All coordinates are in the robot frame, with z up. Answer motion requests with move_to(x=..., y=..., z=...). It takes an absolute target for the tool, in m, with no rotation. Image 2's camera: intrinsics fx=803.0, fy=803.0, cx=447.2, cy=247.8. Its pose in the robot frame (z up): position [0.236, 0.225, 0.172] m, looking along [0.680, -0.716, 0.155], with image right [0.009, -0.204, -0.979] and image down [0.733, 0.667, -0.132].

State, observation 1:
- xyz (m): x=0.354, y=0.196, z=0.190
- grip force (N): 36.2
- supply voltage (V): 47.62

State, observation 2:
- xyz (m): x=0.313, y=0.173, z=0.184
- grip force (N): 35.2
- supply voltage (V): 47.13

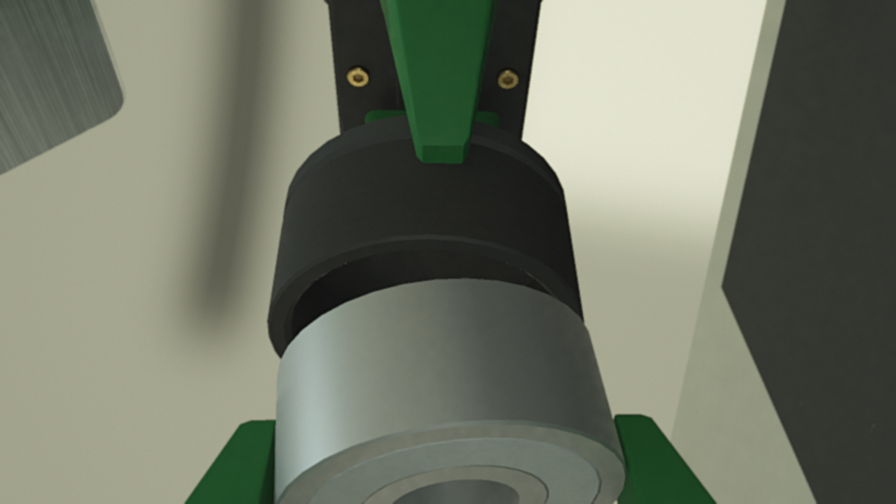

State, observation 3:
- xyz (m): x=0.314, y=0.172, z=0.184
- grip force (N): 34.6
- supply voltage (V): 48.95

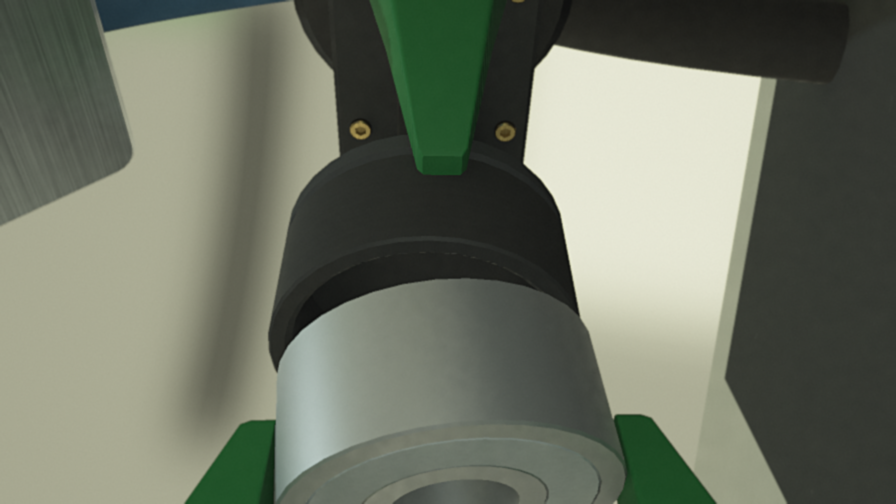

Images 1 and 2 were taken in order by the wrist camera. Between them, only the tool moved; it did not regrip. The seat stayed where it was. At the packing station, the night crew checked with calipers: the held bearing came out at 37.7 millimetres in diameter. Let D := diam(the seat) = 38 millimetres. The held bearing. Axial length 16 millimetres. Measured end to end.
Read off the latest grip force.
34.6 N
